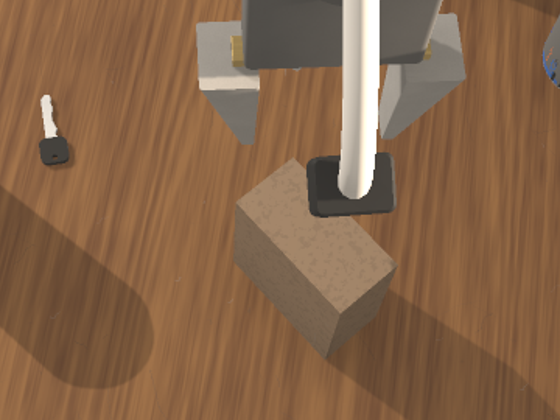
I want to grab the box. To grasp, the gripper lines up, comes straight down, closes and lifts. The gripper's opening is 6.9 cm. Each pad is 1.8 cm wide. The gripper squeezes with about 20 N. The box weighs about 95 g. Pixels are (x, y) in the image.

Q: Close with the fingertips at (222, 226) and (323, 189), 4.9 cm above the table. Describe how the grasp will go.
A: It's held firmly, and lifts cleanly.
